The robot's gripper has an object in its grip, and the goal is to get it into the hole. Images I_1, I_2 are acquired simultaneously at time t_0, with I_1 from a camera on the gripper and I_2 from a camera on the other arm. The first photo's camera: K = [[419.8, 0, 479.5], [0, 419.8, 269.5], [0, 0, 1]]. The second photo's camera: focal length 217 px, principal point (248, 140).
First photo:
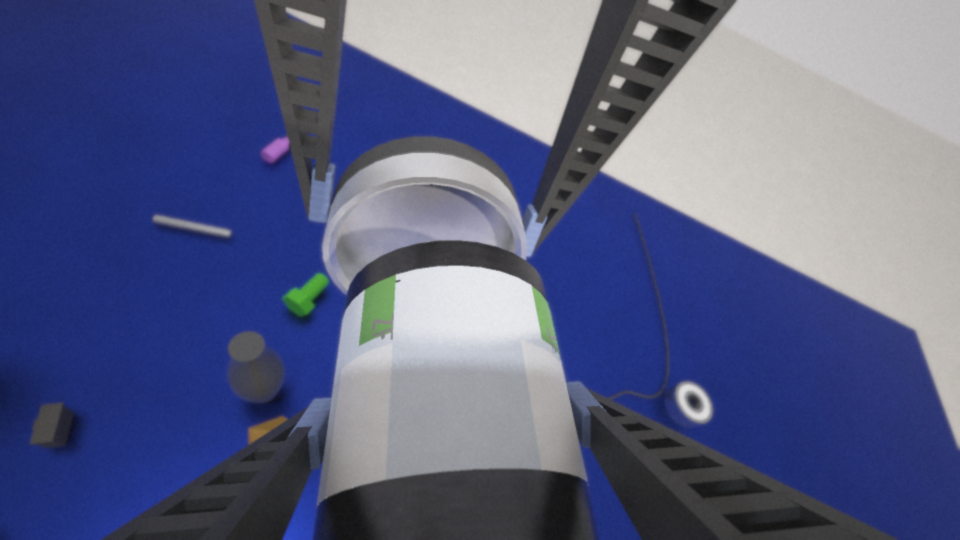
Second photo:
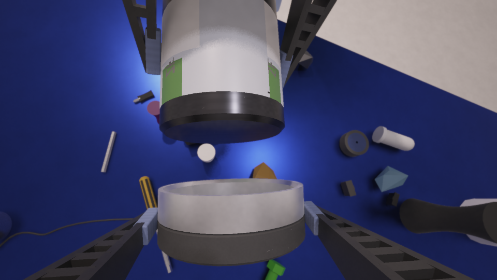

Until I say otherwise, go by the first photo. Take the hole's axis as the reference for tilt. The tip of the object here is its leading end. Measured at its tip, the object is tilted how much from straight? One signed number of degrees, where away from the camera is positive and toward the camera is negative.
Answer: -5°
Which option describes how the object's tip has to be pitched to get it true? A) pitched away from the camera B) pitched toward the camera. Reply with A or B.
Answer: A
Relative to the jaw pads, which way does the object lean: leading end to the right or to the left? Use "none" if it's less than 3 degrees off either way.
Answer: none
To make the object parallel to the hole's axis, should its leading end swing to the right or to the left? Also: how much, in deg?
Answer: 0 degrees
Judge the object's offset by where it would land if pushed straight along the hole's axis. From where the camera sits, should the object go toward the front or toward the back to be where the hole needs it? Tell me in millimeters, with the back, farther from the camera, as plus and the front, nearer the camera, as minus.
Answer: +7.9 mm
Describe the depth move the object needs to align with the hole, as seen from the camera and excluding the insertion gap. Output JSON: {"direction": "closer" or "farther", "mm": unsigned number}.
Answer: {"direction": "farther", "mm": 7.9}
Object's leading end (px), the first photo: (447, 300)
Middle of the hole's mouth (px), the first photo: (428, 261)
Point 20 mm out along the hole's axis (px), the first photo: (428, 306)
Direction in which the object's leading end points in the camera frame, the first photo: [-0.08, -0.78, 0.62]
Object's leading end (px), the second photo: (224, 134)
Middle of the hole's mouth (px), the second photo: (232, 184)
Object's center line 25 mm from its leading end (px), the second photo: (223, 85)
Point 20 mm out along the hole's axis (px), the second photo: (231, 145)
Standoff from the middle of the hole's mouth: 24.4 mm
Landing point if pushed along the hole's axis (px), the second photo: (225, 186)
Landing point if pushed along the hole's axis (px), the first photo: (444, 244)
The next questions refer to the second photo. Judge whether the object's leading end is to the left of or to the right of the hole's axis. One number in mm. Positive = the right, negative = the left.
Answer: -3.6
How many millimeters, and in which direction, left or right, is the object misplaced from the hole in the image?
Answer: 3.6 mm, left
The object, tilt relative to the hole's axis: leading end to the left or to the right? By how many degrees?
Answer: 1 degree right
